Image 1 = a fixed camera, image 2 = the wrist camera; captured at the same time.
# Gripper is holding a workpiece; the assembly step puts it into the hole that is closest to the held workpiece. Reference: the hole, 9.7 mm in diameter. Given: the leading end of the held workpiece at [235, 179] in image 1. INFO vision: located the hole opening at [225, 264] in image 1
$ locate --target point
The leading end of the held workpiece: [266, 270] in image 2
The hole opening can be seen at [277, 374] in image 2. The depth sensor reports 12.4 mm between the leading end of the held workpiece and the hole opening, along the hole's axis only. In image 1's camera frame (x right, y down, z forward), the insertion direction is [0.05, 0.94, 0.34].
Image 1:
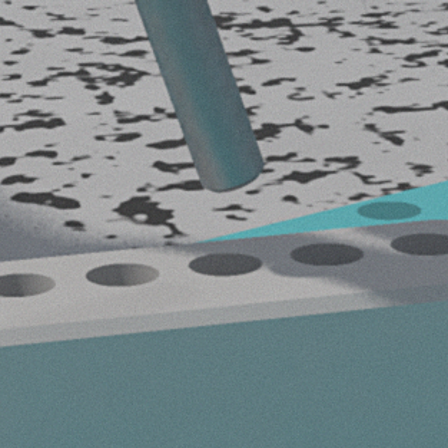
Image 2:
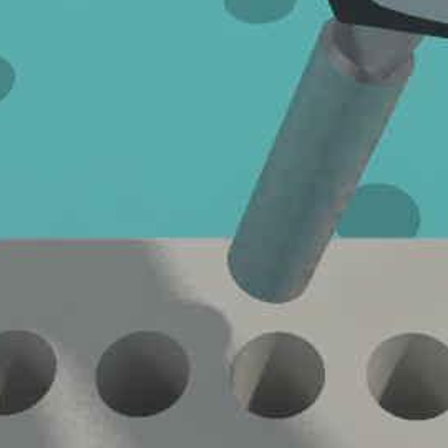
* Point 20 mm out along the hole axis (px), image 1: [222, 116]
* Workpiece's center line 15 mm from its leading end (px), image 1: [197, 74]
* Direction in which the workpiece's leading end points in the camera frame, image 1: [0.35, 0.85, 0.39]
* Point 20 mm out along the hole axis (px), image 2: [267, 254]
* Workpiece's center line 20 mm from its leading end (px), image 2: [326, 139]
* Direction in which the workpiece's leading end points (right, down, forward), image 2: [-0.26, 0.76, 0.59]
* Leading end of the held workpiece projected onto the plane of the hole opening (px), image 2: [272, 342]
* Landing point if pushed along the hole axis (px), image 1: [236, 272]

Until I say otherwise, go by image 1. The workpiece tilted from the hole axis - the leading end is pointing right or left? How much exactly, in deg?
17° right

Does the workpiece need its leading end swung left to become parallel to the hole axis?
Yes

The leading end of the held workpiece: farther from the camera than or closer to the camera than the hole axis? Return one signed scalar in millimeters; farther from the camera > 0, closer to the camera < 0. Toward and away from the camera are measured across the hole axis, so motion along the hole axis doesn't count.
-3

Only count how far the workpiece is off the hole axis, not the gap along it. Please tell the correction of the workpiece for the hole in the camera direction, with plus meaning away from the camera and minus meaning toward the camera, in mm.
+3 mm

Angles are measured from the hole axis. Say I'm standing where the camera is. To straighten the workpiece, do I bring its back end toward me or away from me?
Away

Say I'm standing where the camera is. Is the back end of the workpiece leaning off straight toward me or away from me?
Toward

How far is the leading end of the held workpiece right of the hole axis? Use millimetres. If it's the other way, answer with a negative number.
1

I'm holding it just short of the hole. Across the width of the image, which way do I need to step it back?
To the left.

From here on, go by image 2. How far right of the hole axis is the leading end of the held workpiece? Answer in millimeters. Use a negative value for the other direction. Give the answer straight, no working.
0
